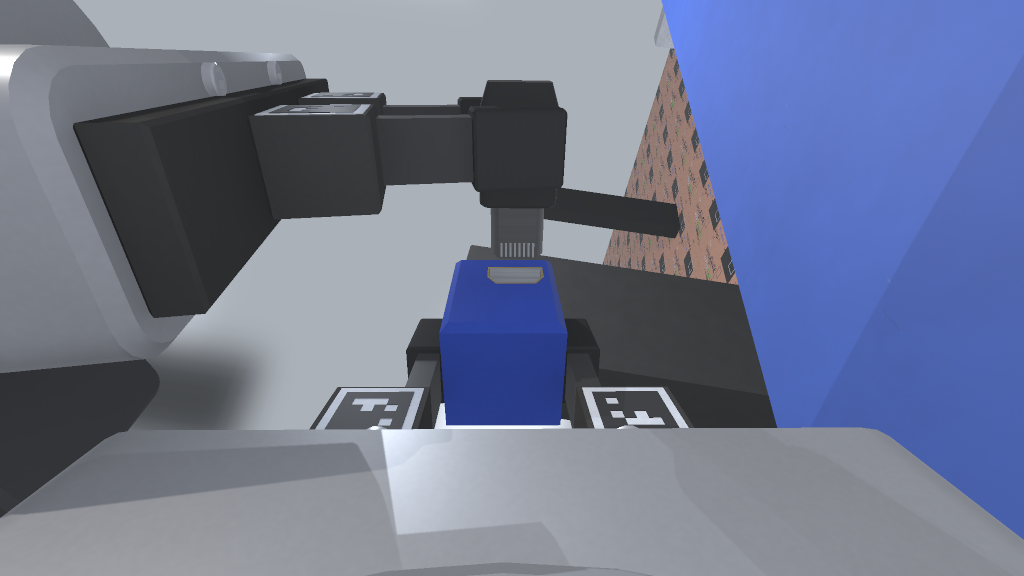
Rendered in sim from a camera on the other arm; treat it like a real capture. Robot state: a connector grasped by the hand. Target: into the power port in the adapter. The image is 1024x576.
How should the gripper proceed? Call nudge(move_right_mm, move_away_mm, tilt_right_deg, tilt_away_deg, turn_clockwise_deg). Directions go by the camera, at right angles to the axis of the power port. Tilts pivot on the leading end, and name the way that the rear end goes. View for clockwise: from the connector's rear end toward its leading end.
nudge(-0.2, 0.1, 0, 0, 0)
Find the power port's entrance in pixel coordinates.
(515, 275)
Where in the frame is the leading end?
(516, 252)
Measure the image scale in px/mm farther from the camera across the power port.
1.7
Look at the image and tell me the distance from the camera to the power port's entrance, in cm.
11.1 cm
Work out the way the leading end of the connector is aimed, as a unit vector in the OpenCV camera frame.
[-0.01, 0.89, 0.46]
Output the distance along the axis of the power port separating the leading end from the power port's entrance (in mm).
6
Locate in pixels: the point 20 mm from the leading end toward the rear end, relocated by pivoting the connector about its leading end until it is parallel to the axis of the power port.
(518, 169)
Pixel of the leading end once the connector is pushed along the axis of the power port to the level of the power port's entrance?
(516, 275)
